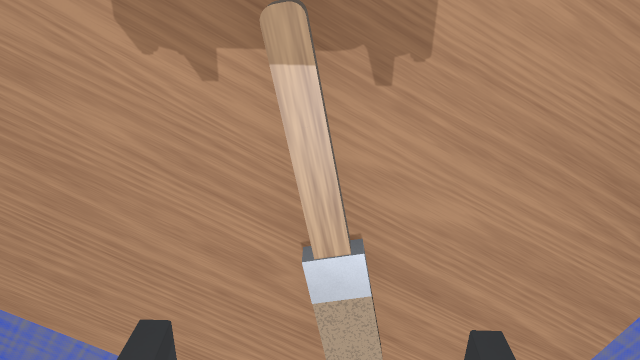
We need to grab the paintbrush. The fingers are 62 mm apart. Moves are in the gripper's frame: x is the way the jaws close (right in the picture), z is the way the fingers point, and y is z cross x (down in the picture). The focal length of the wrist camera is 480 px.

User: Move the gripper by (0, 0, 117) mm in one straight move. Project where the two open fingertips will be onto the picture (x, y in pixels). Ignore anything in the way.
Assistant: (254, 146) and (397, 150)

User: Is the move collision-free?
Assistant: Yes.

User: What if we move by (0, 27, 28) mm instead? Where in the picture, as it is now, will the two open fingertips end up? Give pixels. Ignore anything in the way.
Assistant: (213, 347) and (425, 354)

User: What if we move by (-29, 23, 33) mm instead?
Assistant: (121, 321) and (328, 328)

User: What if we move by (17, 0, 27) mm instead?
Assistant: (270, 275) and (503, 283)
